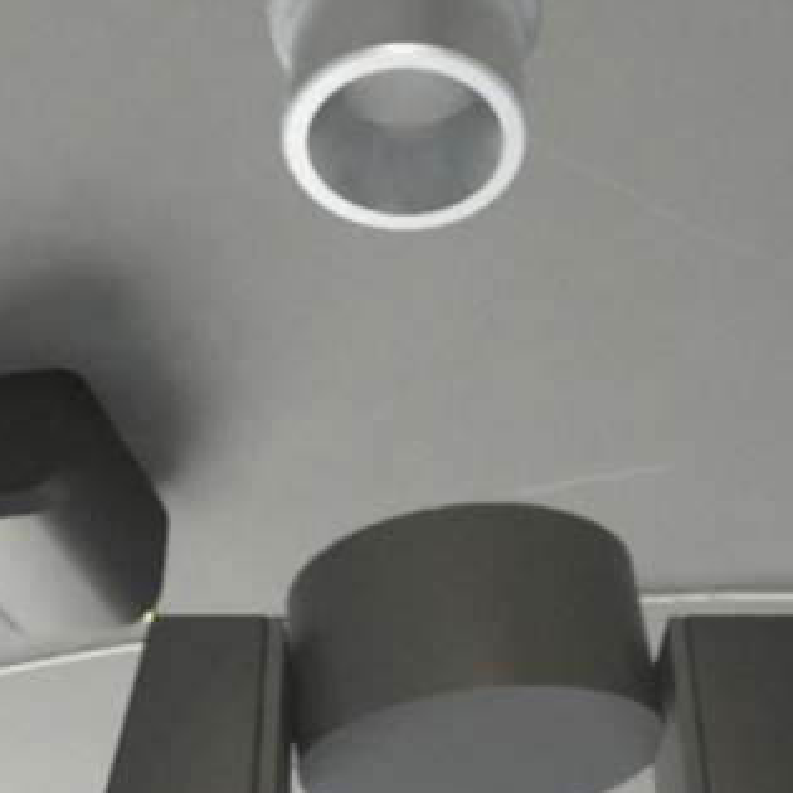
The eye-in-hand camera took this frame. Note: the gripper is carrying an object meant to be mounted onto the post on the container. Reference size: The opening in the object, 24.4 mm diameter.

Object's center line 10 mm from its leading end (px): [474, 707]
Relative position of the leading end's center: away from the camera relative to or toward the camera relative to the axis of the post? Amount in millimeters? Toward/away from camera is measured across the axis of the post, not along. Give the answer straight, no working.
Away, 4.9 mm
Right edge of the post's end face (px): [522, 144]
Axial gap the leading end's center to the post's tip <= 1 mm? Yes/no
No
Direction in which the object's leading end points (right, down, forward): [-0.09, -0.87, 0.49]
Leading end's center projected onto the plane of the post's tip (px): [451, 184]
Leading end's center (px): [459, 591]
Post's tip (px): [405, 146]
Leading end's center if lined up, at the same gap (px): [403, 561]
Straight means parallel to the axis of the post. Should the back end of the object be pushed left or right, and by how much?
Left, 6°
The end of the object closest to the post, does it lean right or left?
It leans left.
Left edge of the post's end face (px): [288, 148]
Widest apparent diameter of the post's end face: 235 px
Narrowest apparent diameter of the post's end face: 174 px
